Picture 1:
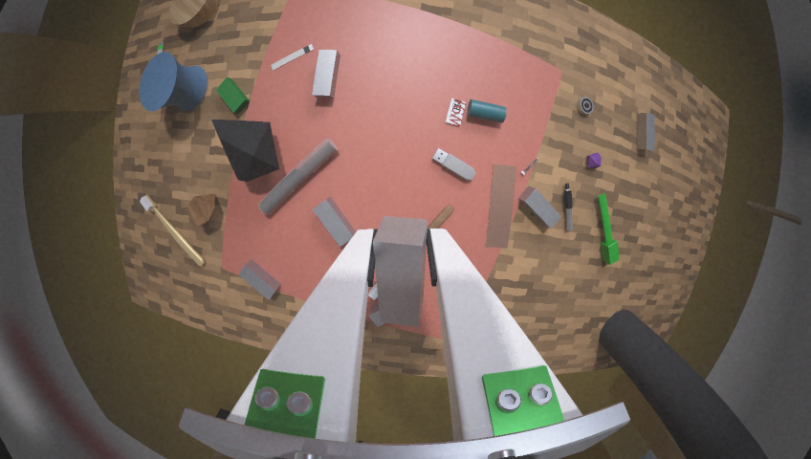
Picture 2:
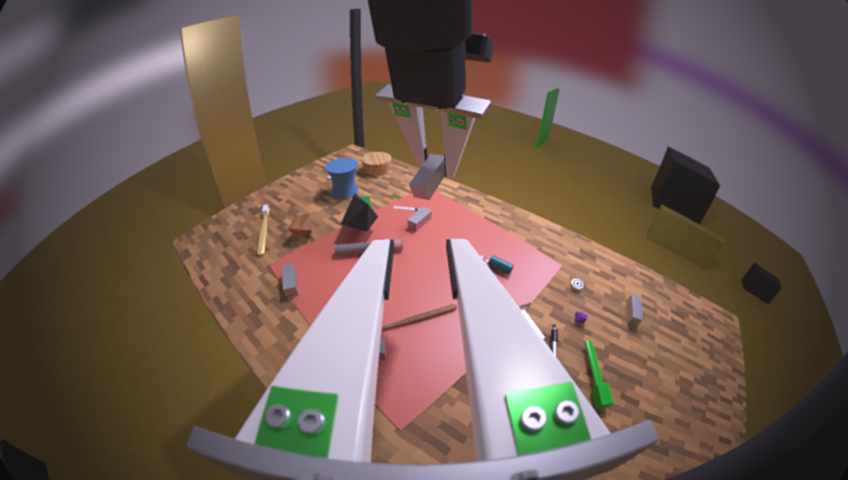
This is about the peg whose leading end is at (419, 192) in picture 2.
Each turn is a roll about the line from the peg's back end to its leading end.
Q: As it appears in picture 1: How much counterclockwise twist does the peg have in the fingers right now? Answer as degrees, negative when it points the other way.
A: -10

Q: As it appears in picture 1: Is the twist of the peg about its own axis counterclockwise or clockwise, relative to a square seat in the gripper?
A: Clockwise
